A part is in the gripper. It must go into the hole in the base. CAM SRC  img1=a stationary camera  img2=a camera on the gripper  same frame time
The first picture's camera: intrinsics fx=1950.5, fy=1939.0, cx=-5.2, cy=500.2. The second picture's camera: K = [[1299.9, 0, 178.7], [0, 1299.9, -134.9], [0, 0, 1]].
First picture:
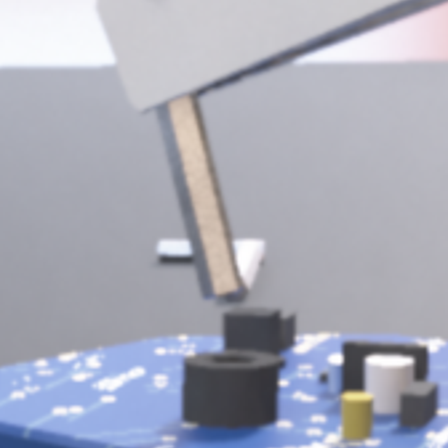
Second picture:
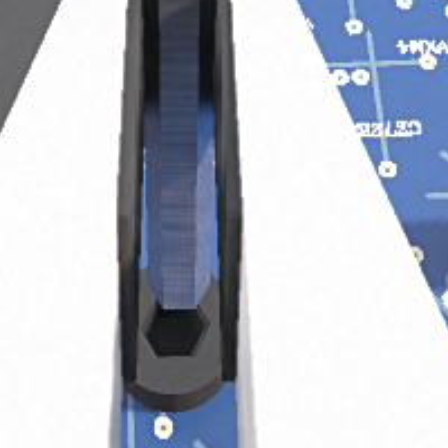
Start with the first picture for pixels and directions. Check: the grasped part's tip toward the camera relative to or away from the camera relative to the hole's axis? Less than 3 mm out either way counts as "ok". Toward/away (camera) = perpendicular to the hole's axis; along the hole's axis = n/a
ok
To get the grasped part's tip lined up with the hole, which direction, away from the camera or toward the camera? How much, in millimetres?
toward, 0.9 mm
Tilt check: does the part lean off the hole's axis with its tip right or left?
right
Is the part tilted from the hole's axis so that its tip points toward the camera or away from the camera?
toward
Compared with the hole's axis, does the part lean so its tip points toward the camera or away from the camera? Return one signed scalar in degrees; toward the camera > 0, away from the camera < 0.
5
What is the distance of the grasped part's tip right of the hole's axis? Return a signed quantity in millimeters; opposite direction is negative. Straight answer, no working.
-0.9
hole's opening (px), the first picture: [231, 358]
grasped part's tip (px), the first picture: [224, 294]
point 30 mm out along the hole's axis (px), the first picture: [235, 87]
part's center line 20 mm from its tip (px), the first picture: [180, 120]
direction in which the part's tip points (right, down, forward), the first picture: [0.25, 0.96, 0.13]
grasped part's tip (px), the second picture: [179, 287]
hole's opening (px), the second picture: [172, 325]
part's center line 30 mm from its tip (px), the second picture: [179, 30]
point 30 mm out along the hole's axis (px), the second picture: [171, 199]
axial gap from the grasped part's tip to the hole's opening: 7.2 mm
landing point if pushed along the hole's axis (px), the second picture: [179, 312]
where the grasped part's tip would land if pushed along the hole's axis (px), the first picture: [223, 357]
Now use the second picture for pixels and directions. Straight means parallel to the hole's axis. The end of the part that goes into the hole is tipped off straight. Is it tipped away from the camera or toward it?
toward
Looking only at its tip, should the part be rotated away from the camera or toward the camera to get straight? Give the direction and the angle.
Away from the camera, 15°
